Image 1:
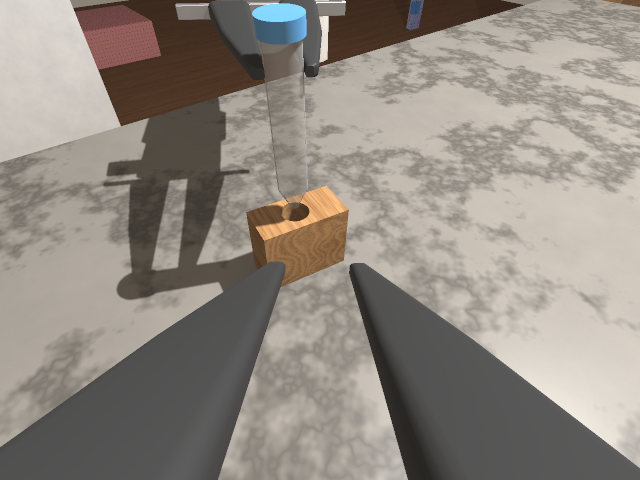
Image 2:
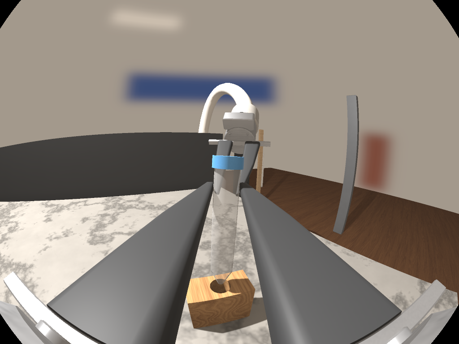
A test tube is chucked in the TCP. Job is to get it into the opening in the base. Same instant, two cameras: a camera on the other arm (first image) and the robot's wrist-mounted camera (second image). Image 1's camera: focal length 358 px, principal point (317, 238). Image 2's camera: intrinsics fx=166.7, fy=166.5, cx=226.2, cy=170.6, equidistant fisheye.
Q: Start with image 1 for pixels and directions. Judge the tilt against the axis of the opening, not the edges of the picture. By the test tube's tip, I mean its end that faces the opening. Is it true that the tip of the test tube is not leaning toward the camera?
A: Yes
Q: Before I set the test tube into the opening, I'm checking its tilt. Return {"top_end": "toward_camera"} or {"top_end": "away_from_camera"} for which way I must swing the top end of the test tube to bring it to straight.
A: {"top_end": "away_from_camera"}
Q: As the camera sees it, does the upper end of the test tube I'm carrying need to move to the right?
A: Yes
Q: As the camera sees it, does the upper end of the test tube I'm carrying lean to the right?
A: No
